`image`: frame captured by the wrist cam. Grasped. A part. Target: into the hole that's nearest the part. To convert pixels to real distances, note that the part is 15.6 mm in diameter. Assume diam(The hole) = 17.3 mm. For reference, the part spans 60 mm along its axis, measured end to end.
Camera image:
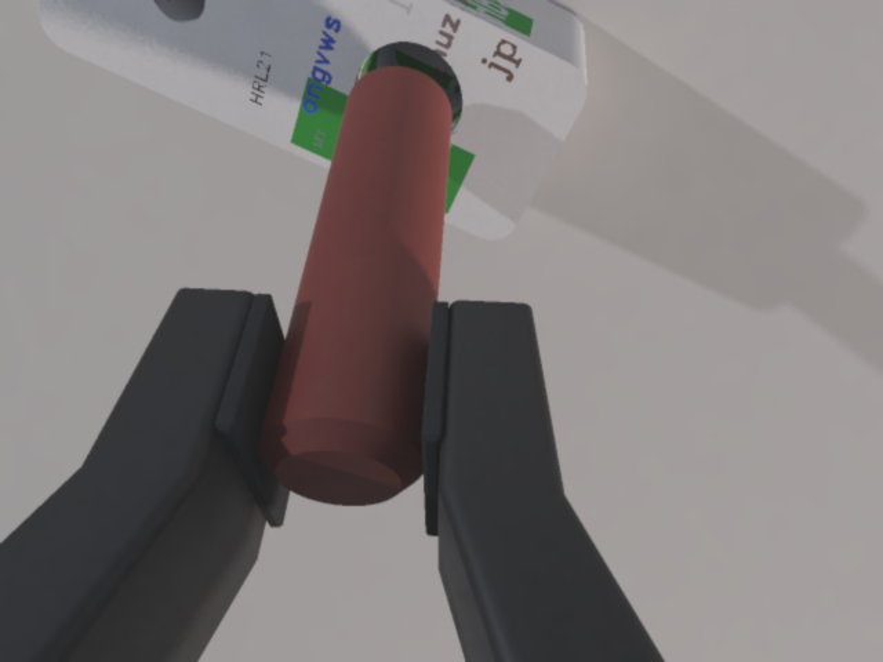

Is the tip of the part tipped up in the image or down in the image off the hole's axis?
up

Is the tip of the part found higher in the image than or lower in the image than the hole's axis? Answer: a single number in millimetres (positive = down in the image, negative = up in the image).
-0.5

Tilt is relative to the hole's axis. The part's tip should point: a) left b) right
b

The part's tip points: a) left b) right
a

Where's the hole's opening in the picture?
(407, 100)

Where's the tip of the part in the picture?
(400, 108)

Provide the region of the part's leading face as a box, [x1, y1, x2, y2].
[362, 72, 439, 141]

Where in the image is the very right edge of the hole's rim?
(462, 103)

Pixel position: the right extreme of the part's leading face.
(439, 108)

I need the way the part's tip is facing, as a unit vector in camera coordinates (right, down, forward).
[0.06, -0.78, 0.62]

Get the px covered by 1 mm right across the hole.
6.3

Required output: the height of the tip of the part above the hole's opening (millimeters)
5.2 mm

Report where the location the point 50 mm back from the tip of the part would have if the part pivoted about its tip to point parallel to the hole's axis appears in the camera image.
(282, 296)

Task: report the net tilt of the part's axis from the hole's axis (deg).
15°
